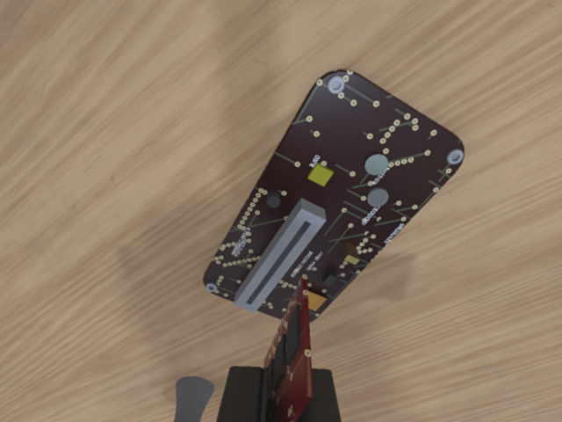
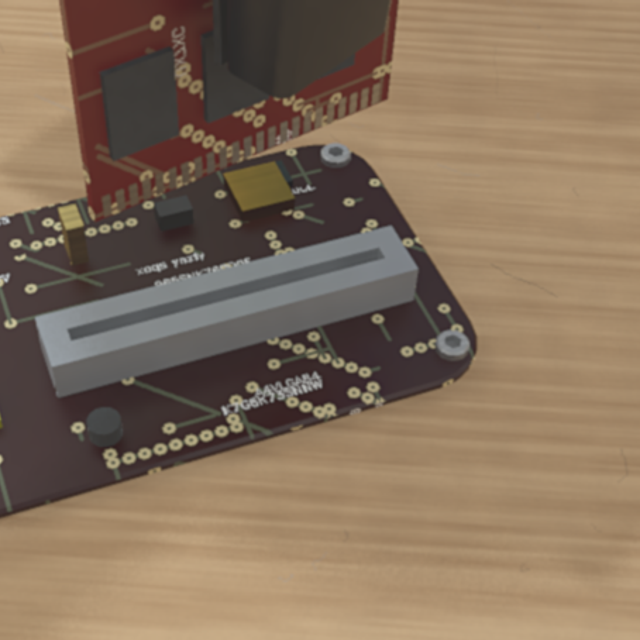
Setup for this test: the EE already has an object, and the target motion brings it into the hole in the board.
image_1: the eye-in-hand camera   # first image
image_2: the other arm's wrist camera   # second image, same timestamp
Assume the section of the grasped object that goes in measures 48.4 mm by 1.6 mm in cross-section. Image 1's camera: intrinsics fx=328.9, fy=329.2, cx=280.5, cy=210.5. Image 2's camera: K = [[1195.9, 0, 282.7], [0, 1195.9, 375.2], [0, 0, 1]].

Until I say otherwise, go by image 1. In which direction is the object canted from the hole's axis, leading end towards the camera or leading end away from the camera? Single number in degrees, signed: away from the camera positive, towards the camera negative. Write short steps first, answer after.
Leading end at (283, 321)
30 mm back along its center line: (280, 412)
If it were straight, that would be at (281, 412)
The difference has a component of 0.2 px towards the camera
At about 1.77 px/mm, that's 0.2 / 1.77 = 0.1 mm
Its tail end leans asin(0.1 / 30) = 0° that way
Answer: 0

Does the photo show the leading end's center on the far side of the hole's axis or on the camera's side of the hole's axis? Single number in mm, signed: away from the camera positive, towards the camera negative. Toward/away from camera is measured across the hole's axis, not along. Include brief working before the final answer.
Image 1: leading end at (283, 321), hole at (275, 267)
Image 2: leading end at (246, 155), hole at (230, 292)
Let g be the gap along the axis, d the offset away from image 1's camera, and s the offset to the right in image 1
s ≈ 3.7 mm
In image 1 it looks 18.8 mm out along the axis: 0.69 g + 0.72 d - 0.02 s = 18.8
In image 2 it looks 2.6 mm across the axis (right is positive): 0.7 d - 0.71 s = 2.6
Solving: g = 19.6 mm, d = 7.5 mm
Answer: 7.5

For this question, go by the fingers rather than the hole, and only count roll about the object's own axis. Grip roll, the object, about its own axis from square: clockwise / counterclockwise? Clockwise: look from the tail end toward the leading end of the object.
clockwise

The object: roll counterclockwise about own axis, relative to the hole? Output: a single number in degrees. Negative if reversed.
13

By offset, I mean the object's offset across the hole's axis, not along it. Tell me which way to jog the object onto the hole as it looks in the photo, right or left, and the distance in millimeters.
Left, 3.7 millimeters

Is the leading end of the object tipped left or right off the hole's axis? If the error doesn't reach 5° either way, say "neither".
neither
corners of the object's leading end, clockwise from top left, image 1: (301, 274), (306, 275), (268, 359), (264, 358)
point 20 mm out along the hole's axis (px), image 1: (273, 308)
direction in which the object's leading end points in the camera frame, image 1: [0.03, -0.55, 0.83]
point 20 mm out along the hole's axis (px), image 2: (228, 191)
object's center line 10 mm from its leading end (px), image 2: (245, 98)
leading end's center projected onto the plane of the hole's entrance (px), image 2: (246, 254)
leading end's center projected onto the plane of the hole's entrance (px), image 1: (284, 280)

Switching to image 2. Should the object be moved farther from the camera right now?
No
